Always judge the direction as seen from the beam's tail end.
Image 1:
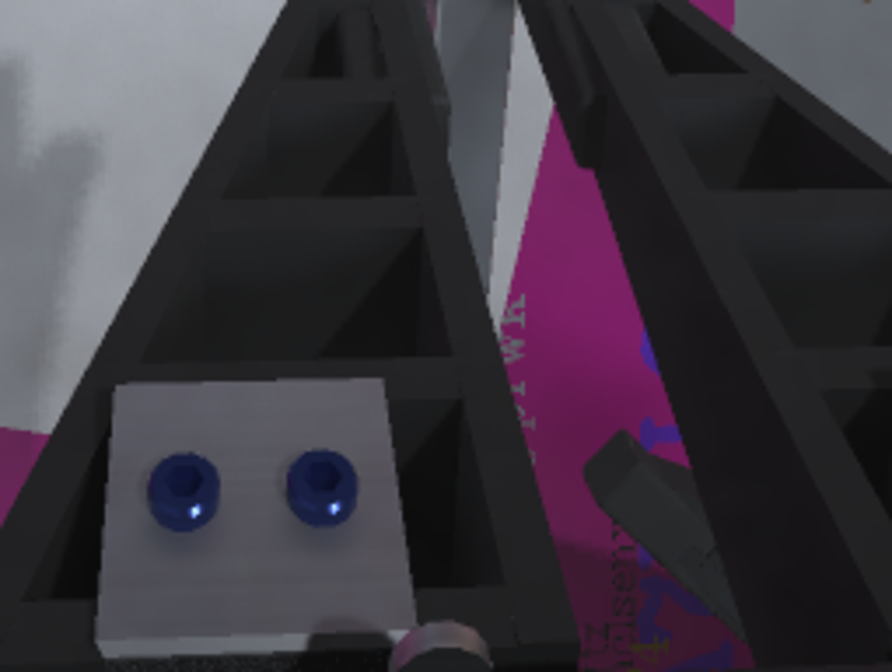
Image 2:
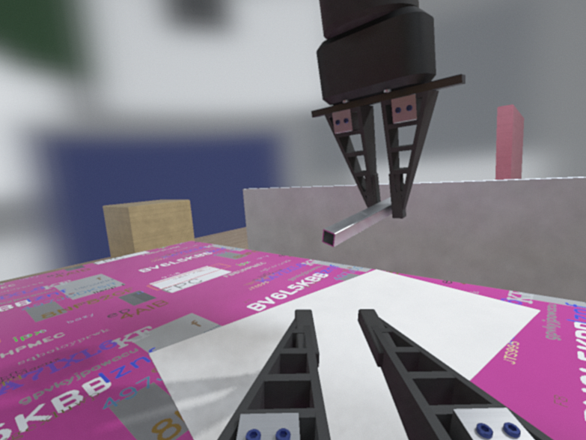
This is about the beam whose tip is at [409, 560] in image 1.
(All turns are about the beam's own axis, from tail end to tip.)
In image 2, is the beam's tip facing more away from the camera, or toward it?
toward
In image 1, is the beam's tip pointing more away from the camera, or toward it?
away
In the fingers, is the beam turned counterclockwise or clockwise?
counterclockwise
